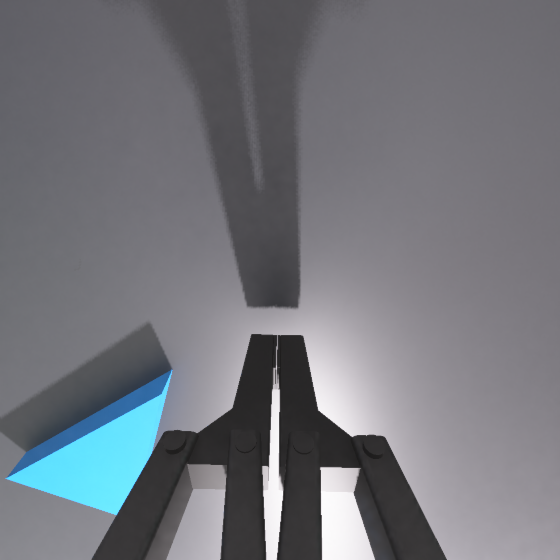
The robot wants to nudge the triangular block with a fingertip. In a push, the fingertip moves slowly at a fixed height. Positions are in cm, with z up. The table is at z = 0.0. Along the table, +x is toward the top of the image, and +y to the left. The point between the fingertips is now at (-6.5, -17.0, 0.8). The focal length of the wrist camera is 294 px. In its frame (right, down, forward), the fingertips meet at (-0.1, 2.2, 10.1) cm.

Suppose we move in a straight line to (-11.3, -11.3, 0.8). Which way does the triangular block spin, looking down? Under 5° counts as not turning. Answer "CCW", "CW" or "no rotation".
CCW

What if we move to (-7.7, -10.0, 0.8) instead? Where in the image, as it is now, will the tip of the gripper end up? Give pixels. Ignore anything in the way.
(84, 370)

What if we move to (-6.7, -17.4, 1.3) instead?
(288, 362)

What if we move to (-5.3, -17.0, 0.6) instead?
(276, 313)

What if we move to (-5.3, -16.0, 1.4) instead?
(242, 330)
